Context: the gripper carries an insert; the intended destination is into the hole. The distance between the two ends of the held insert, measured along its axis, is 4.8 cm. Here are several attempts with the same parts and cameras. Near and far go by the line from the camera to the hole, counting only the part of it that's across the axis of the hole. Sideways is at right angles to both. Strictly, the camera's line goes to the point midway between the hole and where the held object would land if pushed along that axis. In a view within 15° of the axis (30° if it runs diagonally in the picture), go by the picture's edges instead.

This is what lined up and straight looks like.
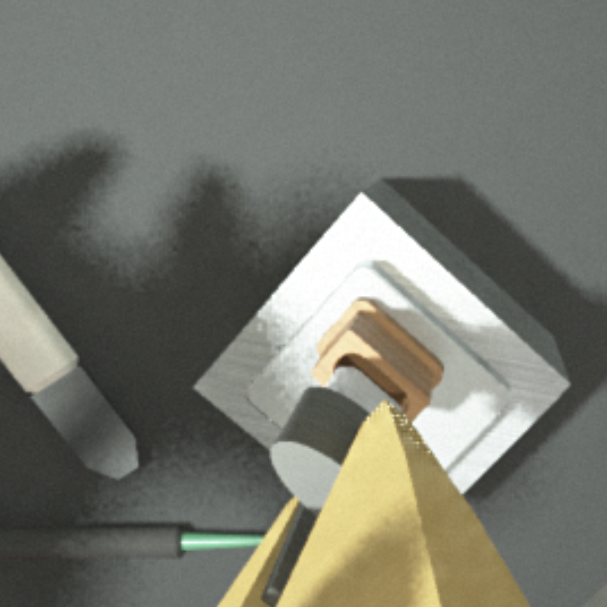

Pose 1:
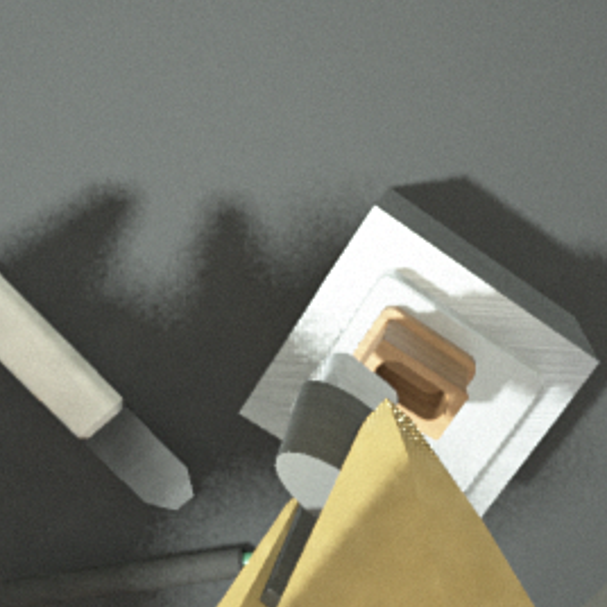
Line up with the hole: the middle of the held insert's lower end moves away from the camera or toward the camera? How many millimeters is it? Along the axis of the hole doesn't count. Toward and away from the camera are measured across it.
away, 4 mm

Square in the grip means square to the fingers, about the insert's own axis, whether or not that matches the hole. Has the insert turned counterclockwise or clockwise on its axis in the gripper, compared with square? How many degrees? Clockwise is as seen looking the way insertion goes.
0 degrees

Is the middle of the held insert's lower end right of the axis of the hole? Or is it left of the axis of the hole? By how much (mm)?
left, 10 mm
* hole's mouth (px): x=410, y=391
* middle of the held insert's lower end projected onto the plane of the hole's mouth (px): x=368, y=361

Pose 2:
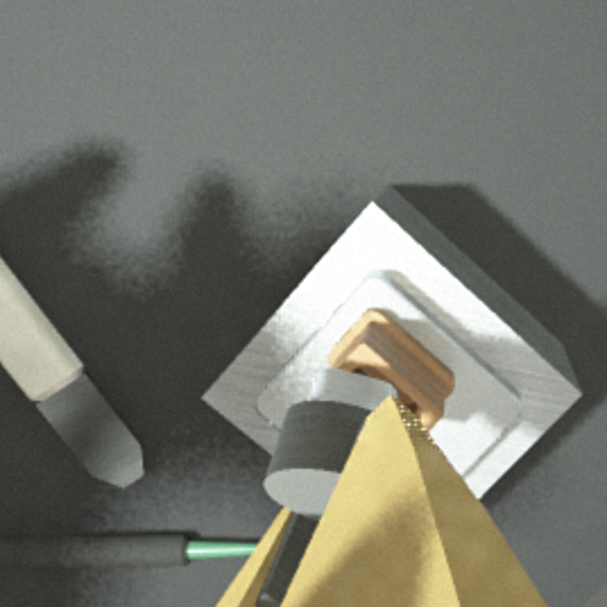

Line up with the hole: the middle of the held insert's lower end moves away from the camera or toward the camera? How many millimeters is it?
away, 2 mm

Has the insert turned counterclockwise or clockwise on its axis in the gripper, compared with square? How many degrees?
counterclockwise, 25 degrees

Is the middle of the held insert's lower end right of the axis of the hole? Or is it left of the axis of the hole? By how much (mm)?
left, 6 mm
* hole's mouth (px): x=383, y=400
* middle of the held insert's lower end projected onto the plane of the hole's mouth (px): x=359, y=382

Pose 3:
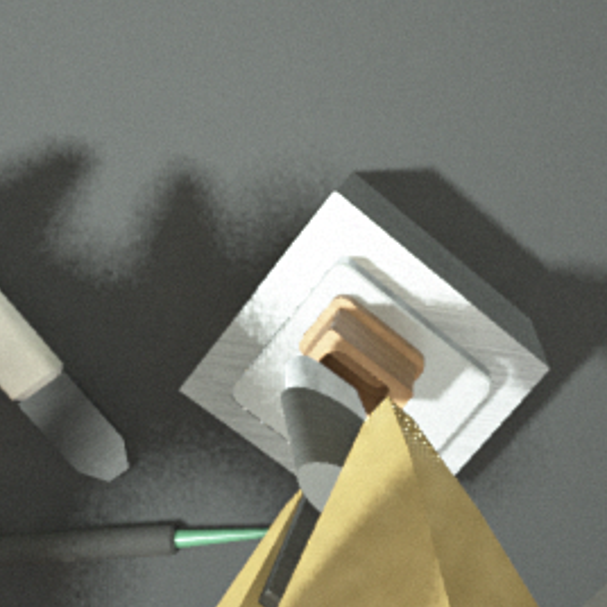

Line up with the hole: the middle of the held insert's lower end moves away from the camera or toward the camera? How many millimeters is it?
away, 2 mm

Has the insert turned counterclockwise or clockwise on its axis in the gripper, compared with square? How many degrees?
clockwise, 1 degree

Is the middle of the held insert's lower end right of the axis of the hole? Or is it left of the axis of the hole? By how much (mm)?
left, 6 mm
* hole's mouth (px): x=354, y=384
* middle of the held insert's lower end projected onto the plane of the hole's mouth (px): x=328, y=364

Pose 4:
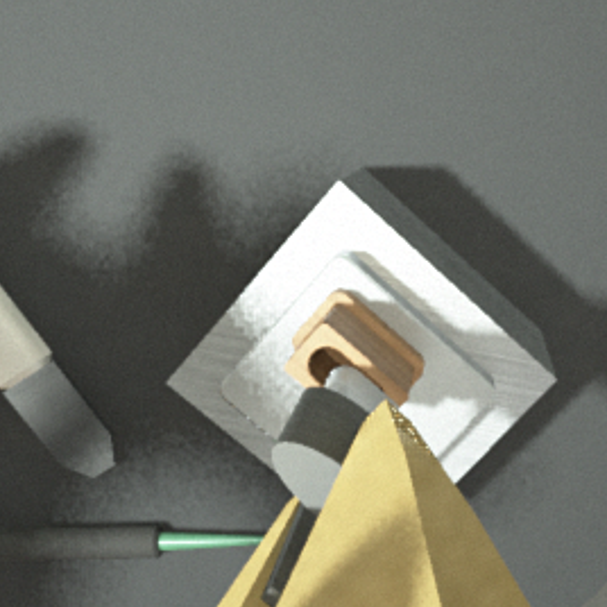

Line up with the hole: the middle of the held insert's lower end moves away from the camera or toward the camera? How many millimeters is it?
toward, 1 mm

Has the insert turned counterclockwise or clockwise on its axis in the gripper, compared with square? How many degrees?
0 degrees

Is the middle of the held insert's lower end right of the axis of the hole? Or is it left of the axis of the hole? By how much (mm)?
right, 4 mm
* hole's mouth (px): x=346, y=382
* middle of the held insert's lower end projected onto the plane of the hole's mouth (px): x=365, y=397

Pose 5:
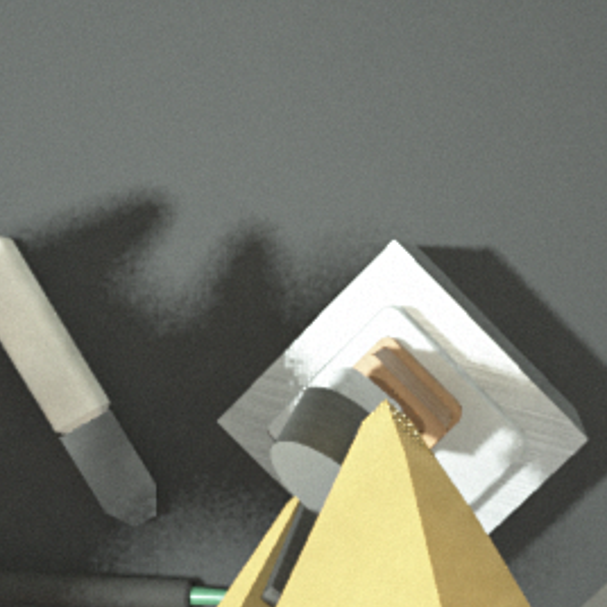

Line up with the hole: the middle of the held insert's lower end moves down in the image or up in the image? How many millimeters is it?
down, 4 mm

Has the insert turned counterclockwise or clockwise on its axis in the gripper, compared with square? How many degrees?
0 degrees

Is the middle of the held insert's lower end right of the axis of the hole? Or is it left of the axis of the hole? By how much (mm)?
left, 3 mm
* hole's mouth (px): x=388, y=412
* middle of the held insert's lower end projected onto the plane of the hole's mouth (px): x=374, y=391

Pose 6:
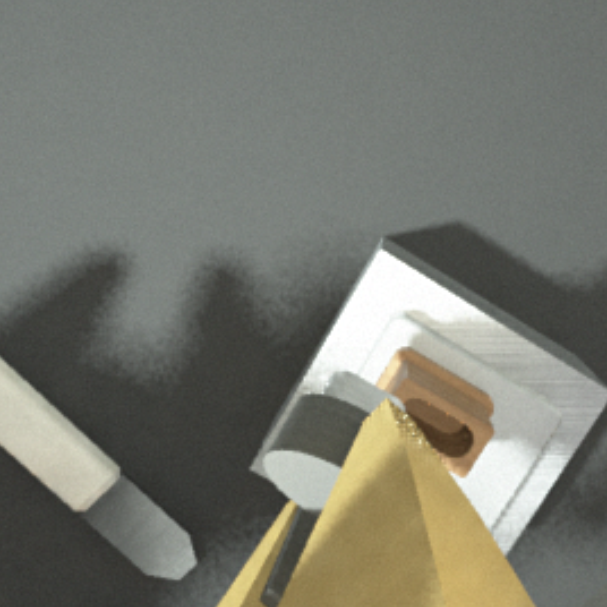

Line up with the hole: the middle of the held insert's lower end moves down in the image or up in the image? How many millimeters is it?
down, 9 mm

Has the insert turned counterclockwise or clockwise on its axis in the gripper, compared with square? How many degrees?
counterclockwise, 11 degrees

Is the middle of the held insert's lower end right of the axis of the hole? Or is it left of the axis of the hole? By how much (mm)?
left, 14 mm
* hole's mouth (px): x=435, y=428
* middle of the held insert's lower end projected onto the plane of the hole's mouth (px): x=368, y=388

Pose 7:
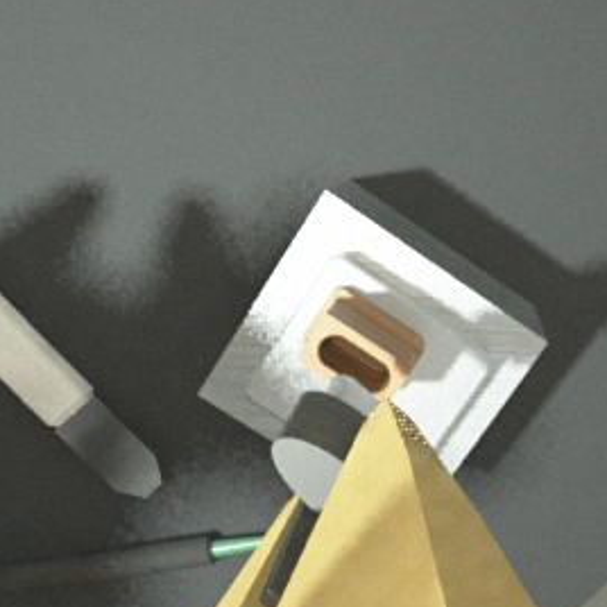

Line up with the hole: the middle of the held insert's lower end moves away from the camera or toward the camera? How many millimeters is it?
toward, 1 mm

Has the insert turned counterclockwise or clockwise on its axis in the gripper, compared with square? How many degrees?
0 degrees

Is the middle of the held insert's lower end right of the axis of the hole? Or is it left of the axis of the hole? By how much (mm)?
right, 5 mm
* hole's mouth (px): x=354, y=364
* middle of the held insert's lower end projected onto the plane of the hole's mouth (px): x=372, y=376
